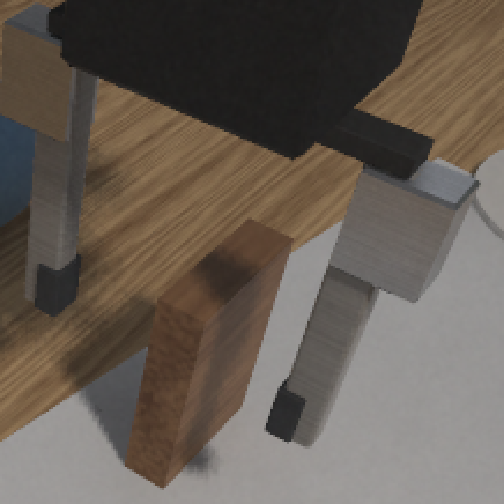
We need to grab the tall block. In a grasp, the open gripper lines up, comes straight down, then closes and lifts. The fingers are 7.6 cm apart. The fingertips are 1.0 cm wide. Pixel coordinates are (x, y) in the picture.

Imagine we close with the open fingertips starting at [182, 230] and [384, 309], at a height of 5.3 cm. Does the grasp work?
No
